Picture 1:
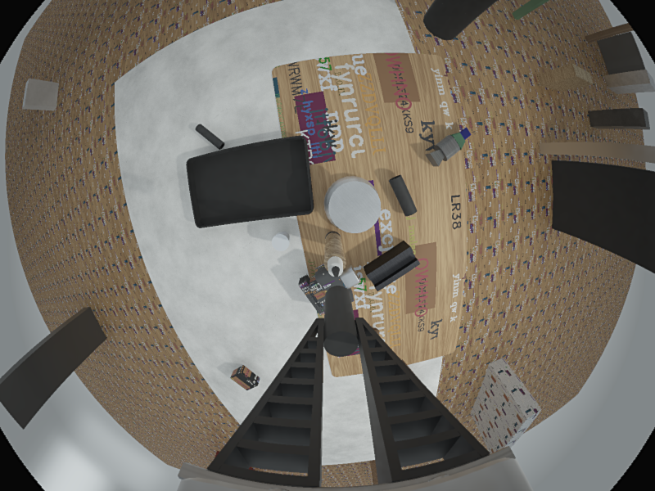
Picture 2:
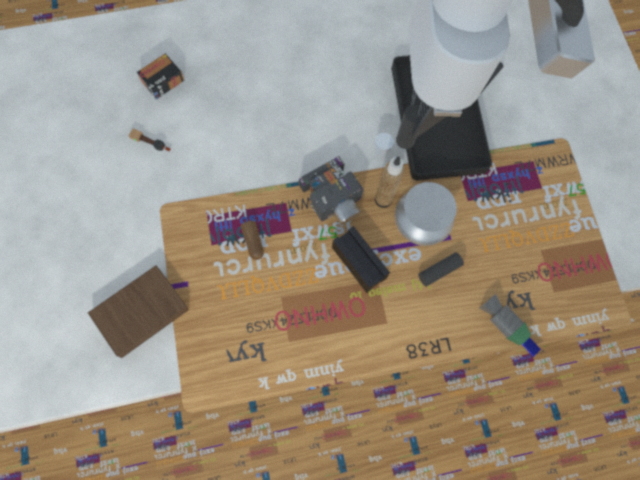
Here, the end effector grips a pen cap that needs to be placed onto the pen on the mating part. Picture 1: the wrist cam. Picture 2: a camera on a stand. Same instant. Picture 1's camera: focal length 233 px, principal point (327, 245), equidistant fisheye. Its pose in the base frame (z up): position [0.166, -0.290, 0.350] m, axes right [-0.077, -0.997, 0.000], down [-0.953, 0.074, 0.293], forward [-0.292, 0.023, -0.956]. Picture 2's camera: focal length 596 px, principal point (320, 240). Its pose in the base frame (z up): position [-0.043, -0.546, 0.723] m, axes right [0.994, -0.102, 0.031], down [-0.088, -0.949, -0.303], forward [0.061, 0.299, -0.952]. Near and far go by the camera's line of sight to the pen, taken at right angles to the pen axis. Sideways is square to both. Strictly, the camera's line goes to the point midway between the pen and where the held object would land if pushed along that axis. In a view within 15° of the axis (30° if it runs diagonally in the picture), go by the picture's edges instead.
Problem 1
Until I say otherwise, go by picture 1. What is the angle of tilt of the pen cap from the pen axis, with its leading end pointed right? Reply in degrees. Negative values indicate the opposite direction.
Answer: 0
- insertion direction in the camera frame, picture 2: [-0.03, 0.30, 0.95]
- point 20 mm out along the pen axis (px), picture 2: (401, 149)
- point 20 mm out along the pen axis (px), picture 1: (336, 284)
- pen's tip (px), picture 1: (336, 274)
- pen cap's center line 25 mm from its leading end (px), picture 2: (409, 128)
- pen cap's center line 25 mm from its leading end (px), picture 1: (339, 316)
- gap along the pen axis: 39.4 mm
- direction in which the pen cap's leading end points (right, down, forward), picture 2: [-0.03, 0.31, 0.95]
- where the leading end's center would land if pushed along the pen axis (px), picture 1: (335, 274)
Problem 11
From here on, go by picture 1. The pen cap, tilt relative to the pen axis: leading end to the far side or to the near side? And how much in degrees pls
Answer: 0°
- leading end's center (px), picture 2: (405, 140)
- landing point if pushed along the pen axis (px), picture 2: (398, 158)
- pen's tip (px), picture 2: (398, 158)
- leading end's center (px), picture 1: (337, 296)
